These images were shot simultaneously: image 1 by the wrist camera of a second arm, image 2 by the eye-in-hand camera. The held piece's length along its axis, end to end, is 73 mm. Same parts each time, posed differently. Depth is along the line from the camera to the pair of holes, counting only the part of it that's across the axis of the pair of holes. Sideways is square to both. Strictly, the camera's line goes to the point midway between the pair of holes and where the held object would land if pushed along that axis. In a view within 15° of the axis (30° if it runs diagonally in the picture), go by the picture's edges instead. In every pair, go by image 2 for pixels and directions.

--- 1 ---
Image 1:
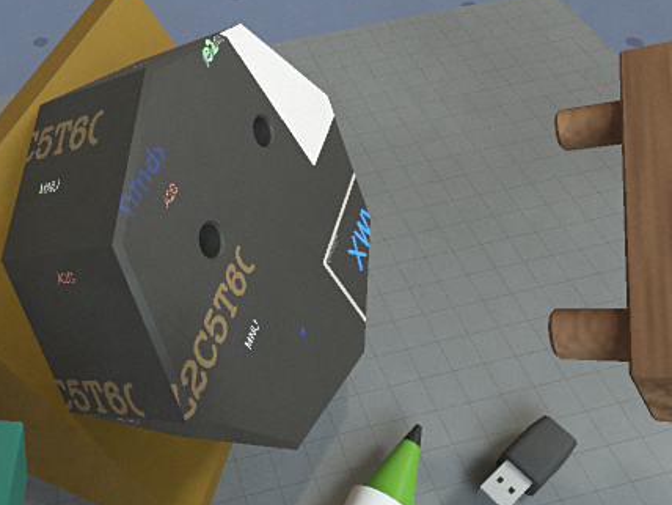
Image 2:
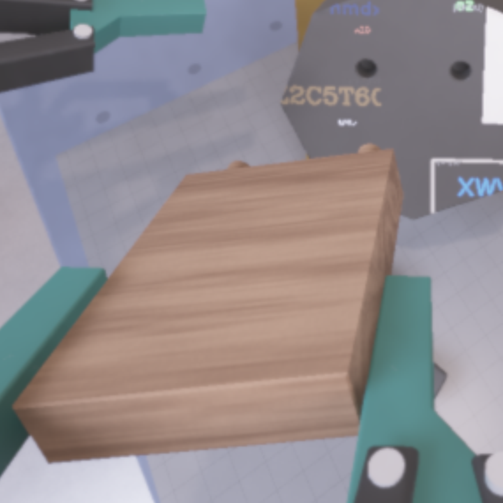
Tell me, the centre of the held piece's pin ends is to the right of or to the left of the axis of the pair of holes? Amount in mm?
Left, 22 mm
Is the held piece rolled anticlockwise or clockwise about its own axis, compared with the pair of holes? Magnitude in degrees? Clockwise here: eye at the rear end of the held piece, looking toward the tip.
Anticlockwise, 10°
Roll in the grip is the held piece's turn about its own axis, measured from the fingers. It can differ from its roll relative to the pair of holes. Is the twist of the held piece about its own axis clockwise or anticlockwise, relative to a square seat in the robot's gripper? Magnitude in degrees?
Anticlockwise, 10°
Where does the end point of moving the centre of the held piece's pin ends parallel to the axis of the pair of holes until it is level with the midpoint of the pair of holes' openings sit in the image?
(352, 68)

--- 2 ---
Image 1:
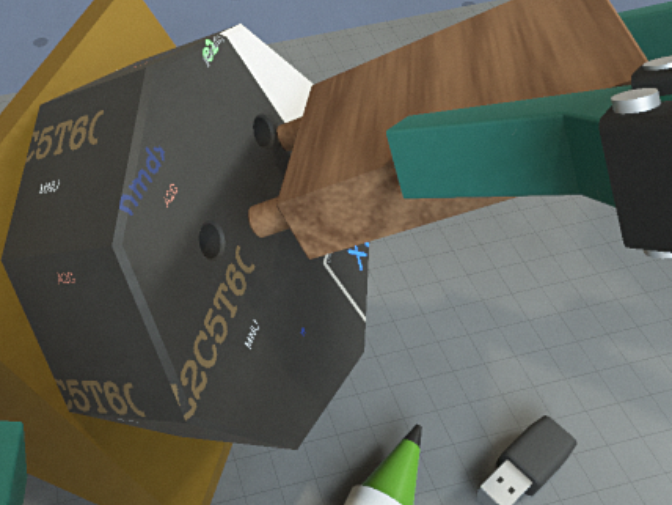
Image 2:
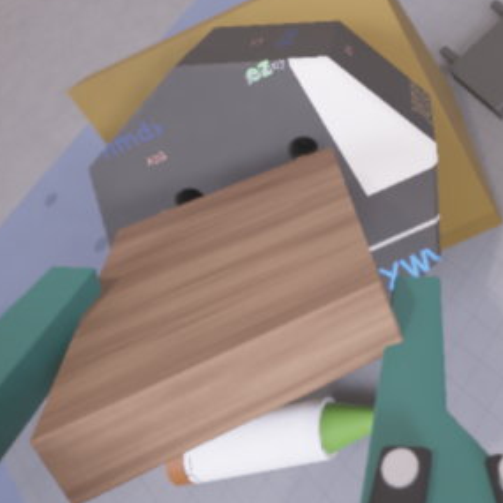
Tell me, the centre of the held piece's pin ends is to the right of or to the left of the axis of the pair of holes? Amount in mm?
0 mm
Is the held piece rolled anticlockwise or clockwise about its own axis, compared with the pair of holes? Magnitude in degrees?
Clockwise, 9°
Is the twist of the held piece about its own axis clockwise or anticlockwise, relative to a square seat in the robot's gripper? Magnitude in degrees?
Anticlockwise, 17°
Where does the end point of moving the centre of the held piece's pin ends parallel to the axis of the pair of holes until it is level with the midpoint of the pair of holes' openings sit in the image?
(247, 175)
